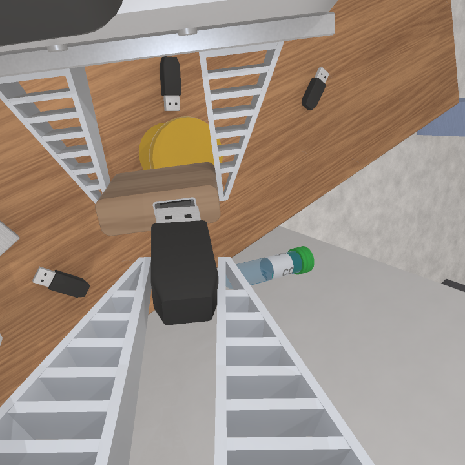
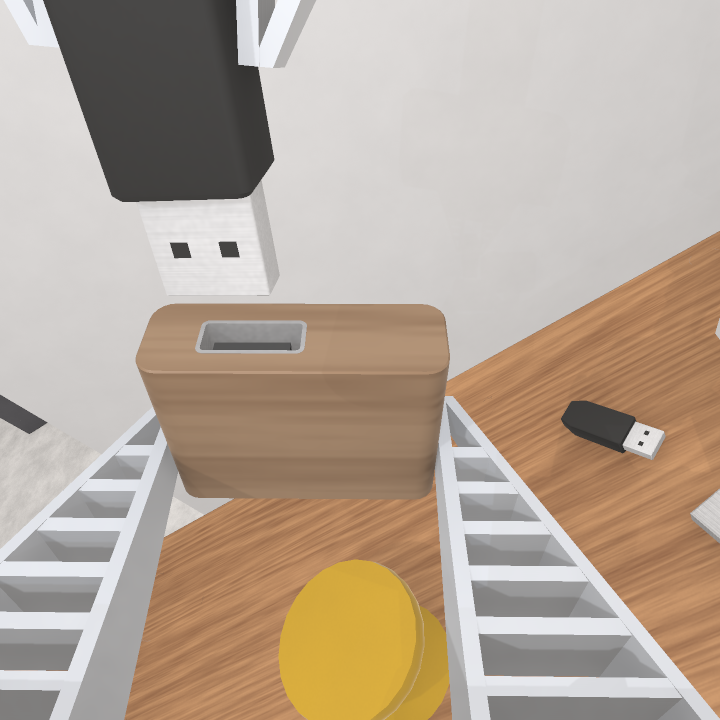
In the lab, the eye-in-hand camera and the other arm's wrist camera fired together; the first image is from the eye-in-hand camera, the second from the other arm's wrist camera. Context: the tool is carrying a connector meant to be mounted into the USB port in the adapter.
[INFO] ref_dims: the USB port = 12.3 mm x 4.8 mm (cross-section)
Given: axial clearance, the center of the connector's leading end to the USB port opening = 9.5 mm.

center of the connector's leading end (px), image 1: [177, 213]
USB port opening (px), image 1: [175, 208]
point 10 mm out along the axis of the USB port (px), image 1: [173, 221]
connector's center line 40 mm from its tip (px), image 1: [187, 310]
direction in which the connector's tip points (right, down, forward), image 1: [-0.17, -0.54, 0.83]
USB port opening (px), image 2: [252, 336]
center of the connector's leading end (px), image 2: [224, 286]
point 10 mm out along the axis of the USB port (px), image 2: [240, 272]
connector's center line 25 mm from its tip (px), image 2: [159, 37]
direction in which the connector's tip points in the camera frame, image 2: [0.09, 0.79, 0.61]
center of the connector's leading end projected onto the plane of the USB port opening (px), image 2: [237, 347]
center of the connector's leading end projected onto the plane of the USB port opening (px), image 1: [179, 202]
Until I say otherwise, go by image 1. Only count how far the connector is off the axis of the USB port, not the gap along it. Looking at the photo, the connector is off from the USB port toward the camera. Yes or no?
Yes
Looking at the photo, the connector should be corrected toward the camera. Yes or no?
No
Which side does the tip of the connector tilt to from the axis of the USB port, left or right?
left
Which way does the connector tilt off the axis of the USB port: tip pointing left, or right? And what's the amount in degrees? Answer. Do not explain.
left, 7°
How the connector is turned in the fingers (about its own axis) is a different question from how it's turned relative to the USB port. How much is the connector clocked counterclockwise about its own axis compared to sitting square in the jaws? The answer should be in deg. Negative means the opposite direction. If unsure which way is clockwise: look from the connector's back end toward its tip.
-1
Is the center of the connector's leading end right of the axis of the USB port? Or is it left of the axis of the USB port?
right
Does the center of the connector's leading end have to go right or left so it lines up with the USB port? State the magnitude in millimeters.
left, 0.9 mm
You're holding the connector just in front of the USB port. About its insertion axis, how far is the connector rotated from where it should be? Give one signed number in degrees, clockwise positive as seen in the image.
+7°
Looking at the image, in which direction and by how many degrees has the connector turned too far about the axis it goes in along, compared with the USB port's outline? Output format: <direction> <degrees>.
clockwise 7
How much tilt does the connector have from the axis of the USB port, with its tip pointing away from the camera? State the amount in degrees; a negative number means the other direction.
-7
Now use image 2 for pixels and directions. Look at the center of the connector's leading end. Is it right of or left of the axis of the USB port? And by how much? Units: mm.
left, 2.0 mm
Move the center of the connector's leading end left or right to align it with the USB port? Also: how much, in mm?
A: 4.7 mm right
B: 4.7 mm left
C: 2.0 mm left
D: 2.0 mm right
D
